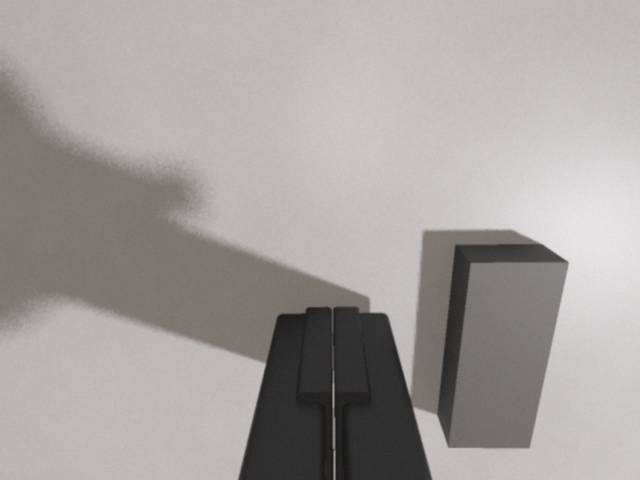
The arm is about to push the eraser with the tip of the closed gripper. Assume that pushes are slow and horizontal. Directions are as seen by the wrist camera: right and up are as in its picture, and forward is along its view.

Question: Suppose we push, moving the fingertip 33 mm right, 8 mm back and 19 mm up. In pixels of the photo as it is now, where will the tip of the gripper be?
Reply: [481, 270]

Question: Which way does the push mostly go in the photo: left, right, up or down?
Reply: right

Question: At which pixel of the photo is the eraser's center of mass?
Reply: [493, 349]

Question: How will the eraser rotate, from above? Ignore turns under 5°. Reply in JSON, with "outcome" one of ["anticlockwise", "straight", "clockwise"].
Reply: {"outcome": "clockwise"}
